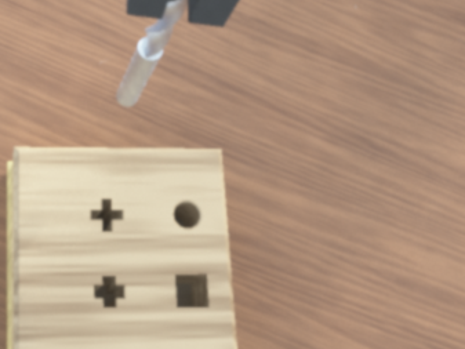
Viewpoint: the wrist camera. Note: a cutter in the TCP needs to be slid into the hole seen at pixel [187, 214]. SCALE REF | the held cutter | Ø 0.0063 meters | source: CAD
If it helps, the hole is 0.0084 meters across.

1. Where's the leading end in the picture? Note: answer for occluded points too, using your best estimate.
(126, 97)
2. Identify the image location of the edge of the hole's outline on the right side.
(200, 215)
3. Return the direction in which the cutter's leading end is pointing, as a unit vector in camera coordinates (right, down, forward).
[-0.12, 0.28, 0.95]
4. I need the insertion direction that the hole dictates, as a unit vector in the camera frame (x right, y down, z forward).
[-0.12, 0.30, 0.95]
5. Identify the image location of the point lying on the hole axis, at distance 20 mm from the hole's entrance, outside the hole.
(203, 199)
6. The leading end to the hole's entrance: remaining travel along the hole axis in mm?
23.0 mm
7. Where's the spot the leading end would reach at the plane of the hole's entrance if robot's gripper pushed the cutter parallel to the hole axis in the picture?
(114, 122)
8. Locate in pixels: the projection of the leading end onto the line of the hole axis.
(206, 197)
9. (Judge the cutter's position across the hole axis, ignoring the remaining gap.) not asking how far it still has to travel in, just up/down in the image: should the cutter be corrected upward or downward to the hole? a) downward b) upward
a
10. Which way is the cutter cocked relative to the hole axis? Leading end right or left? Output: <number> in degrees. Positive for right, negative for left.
0
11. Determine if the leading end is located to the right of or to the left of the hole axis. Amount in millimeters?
22.2 mm left
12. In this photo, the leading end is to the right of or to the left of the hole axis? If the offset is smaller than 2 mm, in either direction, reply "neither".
left
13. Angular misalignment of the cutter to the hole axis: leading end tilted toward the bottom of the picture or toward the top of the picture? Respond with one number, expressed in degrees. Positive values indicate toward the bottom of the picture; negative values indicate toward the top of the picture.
-1
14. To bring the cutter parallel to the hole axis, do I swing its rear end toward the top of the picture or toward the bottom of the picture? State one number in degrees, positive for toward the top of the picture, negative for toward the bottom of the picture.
1
